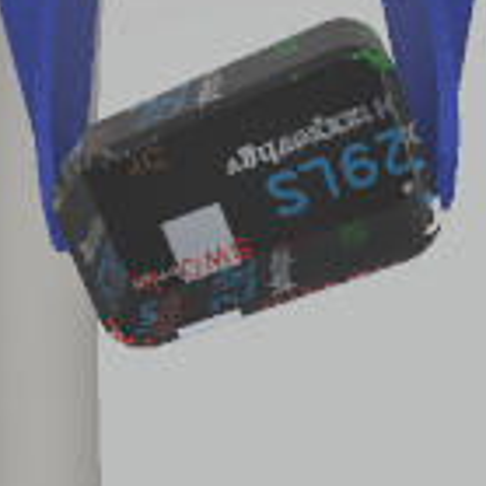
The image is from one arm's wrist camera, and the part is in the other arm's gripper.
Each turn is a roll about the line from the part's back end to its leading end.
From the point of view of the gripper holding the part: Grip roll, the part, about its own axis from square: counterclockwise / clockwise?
Clockwise
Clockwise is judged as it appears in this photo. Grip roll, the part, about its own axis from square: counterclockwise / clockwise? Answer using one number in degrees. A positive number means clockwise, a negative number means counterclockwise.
-16
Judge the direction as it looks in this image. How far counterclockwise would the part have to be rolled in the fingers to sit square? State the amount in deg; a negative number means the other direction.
-16
